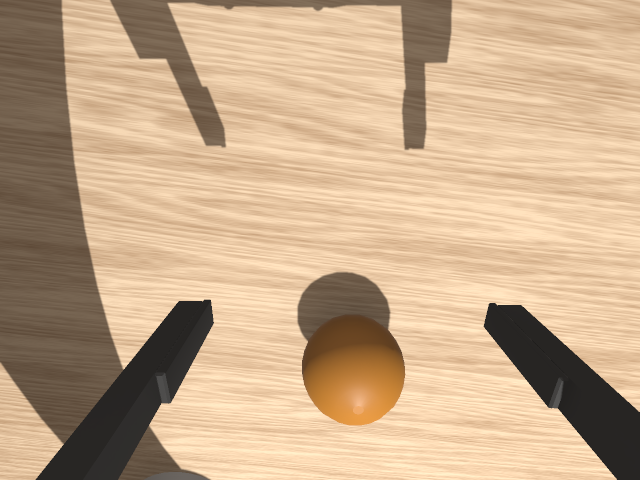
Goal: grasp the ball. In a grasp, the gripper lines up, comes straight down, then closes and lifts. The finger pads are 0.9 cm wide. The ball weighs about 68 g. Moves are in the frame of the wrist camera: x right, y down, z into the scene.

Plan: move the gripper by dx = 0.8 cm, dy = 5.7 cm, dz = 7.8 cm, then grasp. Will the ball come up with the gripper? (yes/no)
yes

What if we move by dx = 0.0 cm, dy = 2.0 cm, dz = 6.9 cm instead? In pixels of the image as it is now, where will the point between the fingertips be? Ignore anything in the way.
(337, 320)

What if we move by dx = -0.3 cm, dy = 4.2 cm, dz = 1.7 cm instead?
(336, 412)
